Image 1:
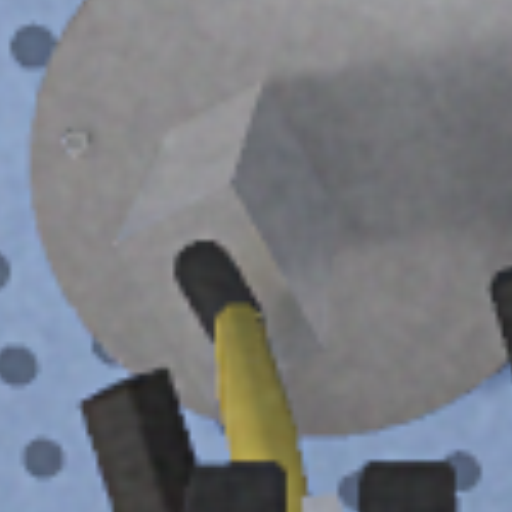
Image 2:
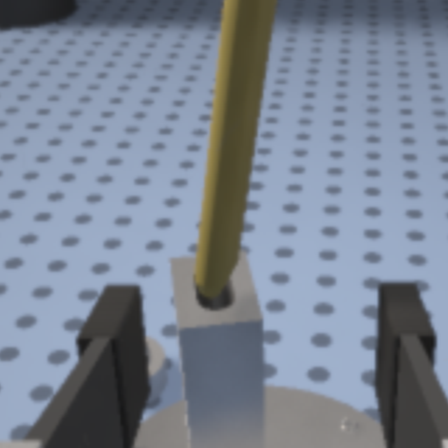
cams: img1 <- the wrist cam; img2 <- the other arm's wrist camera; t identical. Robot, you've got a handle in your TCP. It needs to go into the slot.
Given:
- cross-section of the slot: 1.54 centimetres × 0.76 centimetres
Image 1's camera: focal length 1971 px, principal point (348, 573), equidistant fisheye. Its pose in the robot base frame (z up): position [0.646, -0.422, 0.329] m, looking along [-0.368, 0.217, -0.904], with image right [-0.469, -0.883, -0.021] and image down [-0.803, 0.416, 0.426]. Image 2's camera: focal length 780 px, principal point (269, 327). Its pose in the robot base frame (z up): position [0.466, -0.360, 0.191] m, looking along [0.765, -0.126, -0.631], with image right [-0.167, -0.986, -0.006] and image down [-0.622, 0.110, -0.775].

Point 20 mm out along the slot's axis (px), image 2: (208, 199)
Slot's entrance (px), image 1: (219, 296)
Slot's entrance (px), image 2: (214, 287)
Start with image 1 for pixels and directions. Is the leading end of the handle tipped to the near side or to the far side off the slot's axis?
Far side
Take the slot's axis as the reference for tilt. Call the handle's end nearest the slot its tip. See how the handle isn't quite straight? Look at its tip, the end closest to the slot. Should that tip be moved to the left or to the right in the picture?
Right
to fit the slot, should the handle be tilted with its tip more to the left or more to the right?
right
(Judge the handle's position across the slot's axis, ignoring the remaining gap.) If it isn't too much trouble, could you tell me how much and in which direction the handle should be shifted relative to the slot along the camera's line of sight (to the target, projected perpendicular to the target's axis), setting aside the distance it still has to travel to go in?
4.6 mm toward the camera
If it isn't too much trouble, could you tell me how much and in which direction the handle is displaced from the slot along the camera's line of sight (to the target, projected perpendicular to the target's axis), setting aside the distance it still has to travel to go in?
4.6 mm away from the camera
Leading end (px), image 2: (214, 286)
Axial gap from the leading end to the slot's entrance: 4.5 mm
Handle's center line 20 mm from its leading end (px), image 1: (248, 393)
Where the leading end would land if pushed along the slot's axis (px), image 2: (215, 305)
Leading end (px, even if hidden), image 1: (238, 350)
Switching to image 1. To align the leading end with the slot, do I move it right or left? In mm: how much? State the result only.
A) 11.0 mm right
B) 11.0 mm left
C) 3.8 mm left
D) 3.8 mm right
C
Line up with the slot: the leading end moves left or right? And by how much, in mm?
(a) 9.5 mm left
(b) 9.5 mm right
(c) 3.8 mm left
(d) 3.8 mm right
c
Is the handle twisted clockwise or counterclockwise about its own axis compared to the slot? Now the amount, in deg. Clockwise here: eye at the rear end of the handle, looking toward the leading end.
27° clockwise
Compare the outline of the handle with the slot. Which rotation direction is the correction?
Counterclockwise
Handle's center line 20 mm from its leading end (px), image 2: (226, 192)
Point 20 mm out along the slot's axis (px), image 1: (205, 349)
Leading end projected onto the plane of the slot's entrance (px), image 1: (241, 338)
